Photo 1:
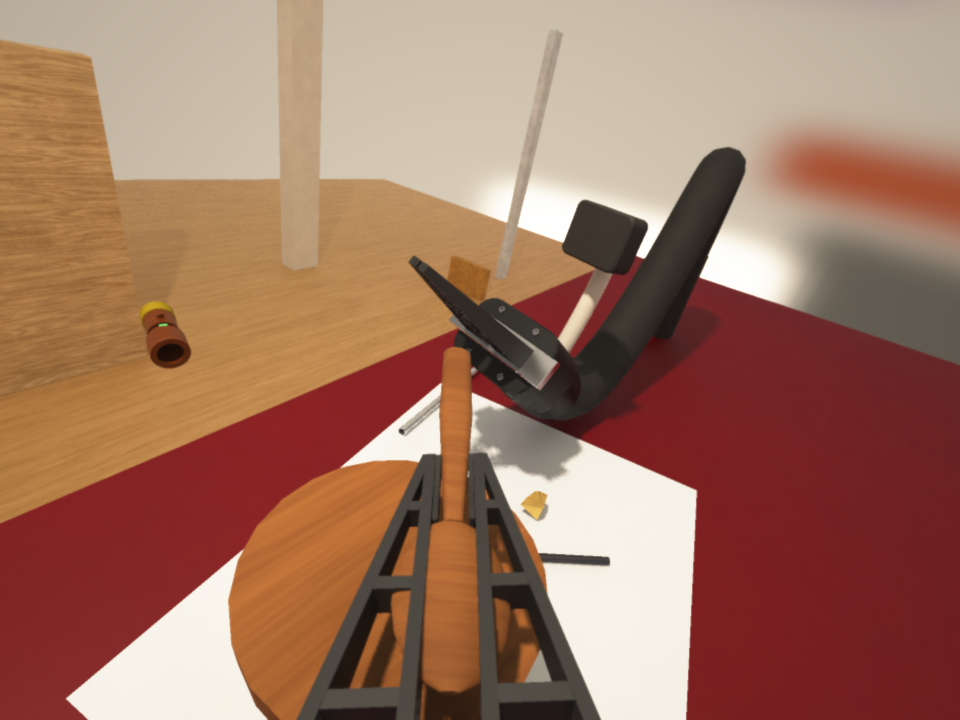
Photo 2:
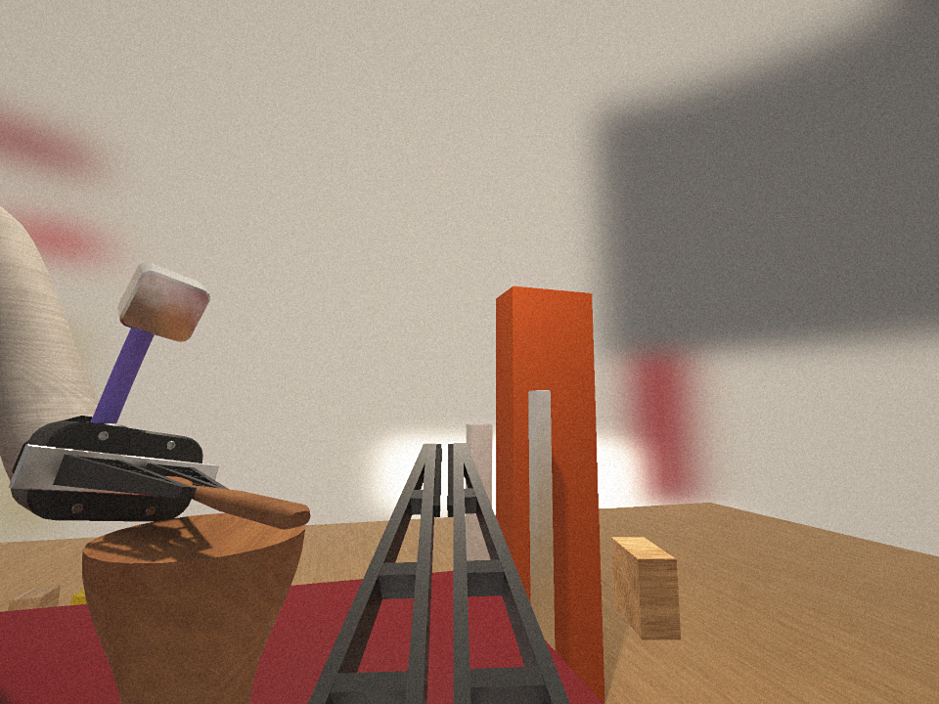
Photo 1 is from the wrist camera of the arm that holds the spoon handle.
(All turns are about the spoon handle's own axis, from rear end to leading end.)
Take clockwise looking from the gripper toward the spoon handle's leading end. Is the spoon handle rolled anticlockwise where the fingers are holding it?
No
